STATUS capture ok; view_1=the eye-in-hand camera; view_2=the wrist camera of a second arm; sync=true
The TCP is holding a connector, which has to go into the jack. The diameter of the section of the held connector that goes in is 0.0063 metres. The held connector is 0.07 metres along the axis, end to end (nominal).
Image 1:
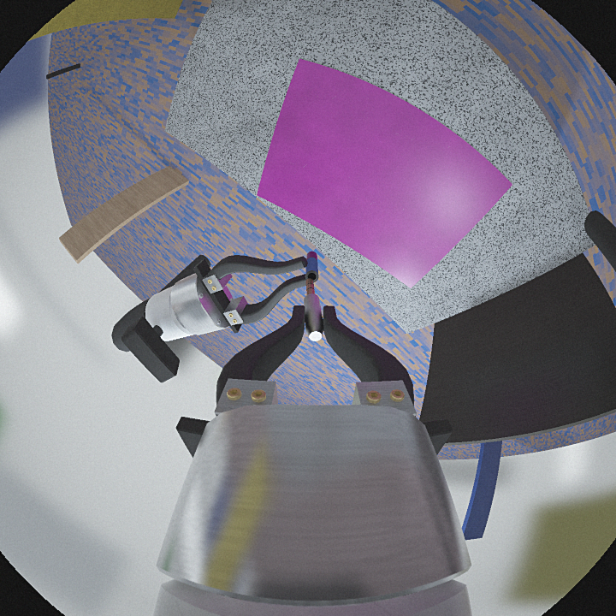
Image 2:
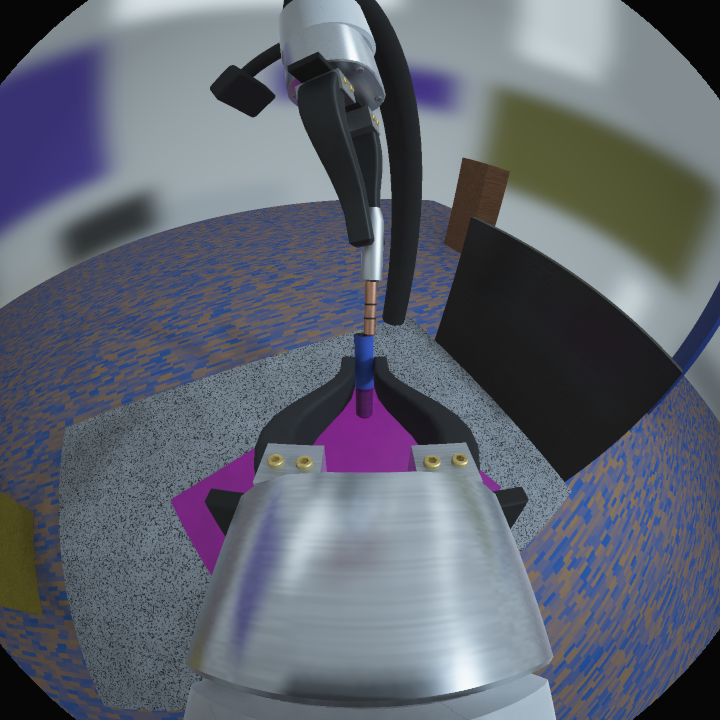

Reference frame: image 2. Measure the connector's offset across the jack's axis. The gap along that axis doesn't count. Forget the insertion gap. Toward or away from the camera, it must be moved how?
Away from the camera

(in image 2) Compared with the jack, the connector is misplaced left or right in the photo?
Right

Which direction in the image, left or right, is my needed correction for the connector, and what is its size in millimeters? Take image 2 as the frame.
Left, 3 mm

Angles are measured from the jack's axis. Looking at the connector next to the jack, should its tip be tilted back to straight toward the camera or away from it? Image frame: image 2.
Its tip should be tilted back away from the camera.

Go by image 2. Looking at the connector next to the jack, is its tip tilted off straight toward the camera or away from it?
Its tip is tilted off toward the camera.
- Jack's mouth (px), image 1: (311, 276)
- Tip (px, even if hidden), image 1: (309, 281)
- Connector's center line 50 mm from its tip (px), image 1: (313, 316)
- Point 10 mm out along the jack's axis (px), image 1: (311, 282)
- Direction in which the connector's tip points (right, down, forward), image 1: [-0.03, -0.58, 0.82]
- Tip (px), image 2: (369, 335)
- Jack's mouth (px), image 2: (363, 334)
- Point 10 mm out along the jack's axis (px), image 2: (363, 316)
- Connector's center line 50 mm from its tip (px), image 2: (372, 243)
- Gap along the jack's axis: 0 mm
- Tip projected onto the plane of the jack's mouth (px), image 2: (369, 335)
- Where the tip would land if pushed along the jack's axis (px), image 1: (309, 281)
